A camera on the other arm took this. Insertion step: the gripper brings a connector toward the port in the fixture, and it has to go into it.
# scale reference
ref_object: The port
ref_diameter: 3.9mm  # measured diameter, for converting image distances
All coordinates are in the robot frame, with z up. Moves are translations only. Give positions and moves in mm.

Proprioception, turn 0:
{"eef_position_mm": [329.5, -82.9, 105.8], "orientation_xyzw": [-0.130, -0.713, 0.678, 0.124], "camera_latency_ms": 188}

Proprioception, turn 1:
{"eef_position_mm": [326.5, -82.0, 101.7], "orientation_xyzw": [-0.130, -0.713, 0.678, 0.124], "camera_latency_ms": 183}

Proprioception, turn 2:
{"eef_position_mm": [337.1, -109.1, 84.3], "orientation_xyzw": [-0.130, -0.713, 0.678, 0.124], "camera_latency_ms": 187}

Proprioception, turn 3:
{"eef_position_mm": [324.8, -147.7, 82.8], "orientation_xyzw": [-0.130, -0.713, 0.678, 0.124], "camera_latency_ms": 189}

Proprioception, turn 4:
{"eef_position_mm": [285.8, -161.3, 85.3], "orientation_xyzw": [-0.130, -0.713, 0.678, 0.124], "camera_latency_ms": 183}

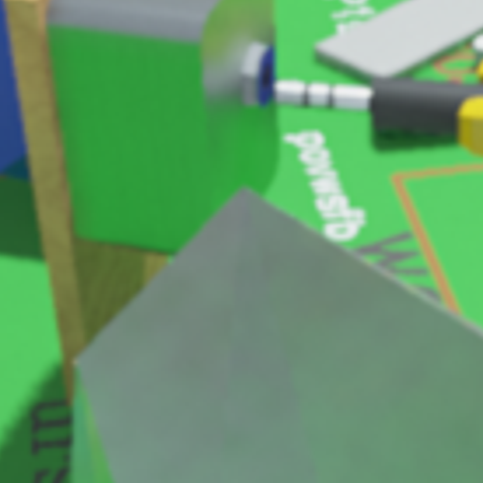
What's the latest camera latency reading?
183 ms
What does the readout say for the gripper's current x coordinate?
285.8
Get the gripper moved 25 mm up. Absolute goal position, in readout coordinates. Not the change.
[285.8, -161.3, 110.3]
